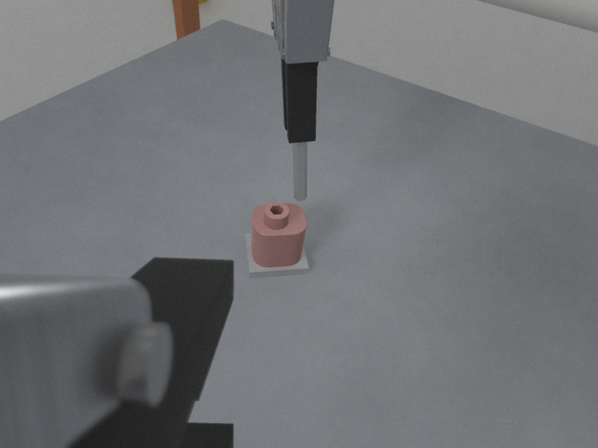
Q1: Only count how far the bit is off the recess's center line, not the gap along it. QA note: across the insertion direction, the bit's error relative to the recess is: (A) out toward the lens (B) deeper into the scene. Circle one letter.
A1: B
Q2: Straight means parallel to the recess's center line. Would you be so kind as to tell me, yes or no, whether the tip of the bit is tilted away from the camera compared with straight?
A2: No
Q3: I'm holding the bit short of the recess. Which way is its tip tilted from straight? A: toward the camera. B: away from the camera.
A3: A
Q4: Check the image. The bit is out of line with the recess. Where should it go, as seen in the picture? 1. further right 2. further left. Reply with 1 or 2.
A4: 2
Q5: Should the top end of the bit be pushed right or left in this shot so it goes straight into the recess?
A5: Right.
